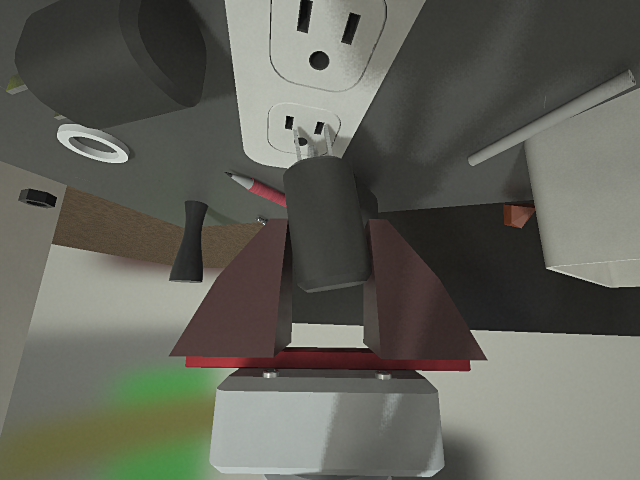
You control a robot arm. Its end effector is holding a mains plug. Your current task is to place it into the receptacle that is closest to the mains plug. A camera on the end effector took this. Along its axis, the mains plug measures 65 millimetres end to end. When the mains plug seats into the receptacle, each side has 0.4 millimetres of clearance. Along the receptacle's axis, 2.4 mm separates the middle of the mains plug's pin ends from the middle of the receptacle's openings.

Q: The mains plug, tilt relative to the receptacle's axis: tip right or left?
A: left

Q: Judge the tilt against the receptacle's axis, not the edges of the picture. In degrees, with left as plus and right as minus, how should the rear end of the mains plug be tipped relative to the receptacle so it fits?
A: +10°

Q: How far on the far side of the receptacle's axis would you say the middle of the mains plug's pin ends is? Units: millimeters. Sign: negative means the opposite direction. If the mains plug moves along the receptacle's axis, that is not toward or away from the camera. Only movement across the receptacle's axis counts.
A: +0.3

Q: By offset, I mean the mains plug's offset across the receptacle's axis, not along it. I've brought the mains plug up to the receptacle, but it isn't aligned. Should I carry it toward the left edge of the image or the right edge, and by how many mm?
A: The left edge, 4.0 mm

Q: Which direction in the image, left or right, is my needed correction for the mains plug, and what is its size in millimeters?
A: Left, 4.0 mm

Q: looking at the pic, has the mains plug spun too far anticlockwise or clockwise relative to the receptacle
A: anticlockwise

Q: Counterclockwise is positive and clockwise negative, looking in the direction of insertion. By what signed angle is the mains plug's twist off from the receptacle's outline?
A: +14°

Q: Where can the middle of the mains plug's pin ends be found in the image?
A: (311, 139)

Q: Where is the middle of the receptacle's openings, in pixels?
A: (302, 133)

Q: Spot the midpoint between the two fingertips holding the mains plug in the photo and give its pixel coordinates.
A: (328, 222)

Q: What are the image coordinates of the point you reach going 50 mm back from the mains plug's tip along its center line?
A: (329, 248)

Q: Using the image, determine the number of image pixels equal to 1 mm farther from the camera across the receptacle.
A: 1.5

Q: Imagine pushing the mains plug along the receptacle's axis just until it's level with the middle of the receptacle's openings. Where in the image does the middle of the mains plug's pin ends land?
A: (311, 134)

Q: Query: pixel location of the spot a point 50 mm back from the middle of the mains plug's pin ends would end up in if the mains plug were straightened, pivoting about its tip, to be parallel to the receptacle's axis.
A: (307, 250)
